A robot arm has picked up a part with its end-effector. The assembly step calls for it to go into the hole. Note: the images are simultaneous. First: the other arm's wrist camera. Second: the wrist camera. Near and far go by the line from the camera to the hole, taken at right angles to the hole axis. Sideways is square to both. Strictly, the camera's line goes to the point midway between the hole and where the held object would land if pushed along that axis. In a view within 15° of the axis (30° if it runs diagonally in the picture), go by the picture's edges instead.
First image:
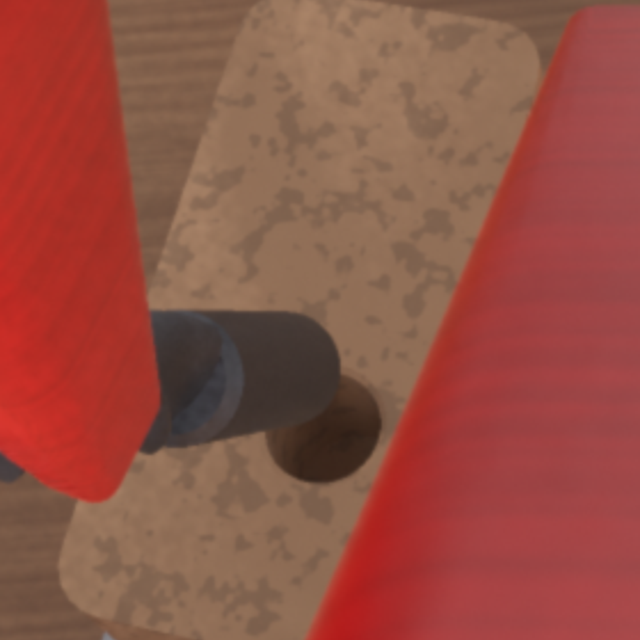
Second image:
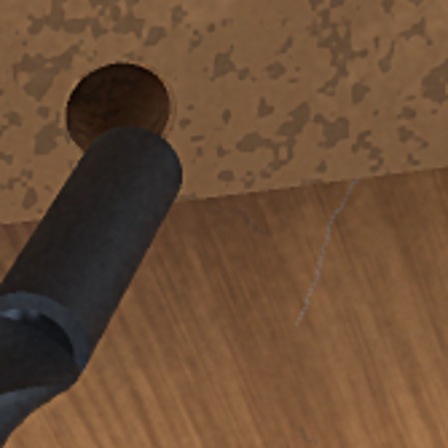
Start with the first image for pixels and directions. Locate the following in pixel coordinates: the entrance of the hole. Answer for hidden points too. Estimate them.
[321, 425]

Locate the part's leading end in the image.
[287, 368]

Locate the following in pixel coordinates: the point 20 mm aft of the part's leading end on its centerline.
[237, 373]

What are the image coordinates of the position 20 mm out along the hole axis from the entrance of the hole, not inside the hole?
[286, 361]

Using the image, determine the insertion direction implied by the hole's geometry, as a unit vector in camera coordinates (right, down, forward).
[0.12, 0.42, 0.90]

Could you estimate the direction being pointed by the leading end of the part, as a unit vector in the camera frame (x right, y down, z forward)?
[0.16, 0.03, 0.99]

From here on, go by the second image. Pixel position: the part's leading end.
[134, 167]

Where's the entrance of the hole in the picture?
[118, 114]

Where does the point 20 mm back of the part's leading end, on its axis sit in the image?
[87, 248]

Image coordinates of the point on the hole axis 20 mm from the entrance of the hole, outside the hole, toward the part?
[137, 174]

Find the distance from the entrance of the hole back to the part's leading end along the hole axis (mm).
18

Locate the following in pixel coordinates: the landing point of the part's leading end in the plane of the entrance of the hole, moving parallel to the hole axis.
[117, 112]

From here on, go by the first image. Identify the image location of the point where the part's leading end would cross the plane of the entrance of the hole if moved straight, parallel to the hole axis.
[319, 425]

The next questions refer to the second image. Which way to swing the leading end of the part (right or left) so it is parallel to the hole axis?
Left
